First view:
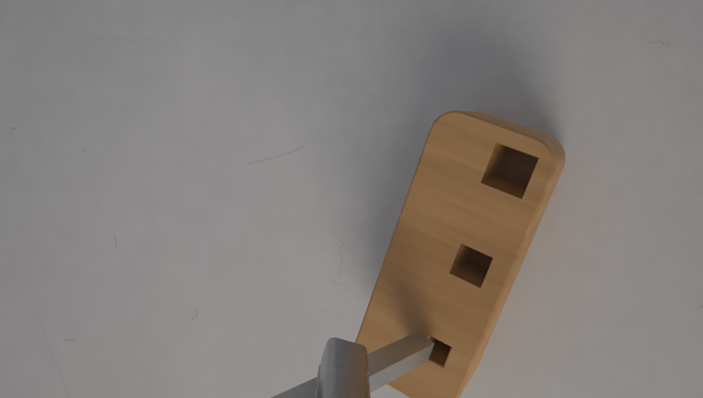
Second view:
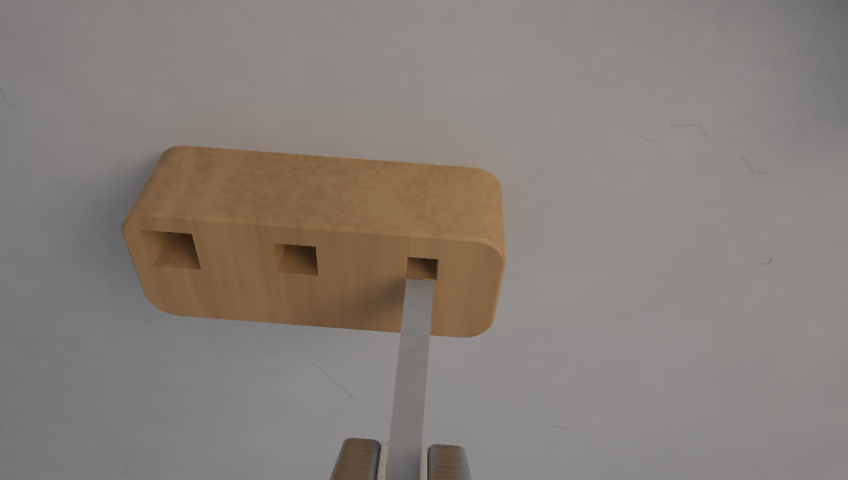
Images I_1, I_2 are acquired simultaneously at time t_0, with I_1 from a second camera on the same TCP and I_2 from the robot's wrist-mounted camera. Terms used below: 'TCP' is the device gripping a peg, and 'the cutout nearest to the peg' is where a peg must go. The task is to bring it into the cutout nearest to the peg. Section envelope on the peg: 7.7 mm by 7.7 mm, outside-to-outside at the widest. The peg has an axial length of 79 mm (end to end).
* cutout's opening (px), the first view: [436, 351]
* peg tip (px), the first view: [422, 346]
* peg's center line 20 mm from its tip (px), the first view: [392, 361]
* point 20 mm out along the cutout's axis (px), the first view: [417, 374]
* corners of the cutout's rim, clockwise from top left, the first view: [429, 335], [450, 347], [442, 366], [422, 355]
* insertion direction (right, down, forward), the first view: [0.46, -0.12, 0.88]
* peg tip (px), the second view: [419, 286]
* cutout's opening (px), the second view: [421, 269]
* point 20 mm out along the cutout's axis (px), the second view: [417, 326]
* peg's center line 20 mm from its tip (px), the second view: [413, 351]
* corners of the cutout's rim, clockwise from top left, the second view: [406, 257], [437, 260], [435, 280], [405, 278]
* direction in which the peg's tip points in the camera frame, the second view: [0.08, -0.82, 0.57]
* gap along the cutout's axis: 1.8 mm
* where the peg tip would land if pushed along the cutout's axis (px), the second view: [420, 281]
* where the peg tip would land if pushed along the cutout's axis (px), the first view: [424, 344]

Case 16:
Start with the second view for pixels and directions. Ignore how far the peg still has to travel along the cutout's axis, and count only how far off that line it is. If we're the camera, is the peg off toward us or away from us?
away from us

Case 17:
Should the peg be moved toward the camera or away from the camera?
toward the camera

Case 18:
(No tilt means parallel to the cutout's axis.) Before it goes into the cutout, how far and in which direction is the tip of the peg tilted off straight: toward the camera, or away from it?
12° toward the camera

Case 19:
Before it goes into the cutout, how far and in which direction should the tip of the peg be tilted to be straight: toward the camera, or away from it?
12° away from the camera
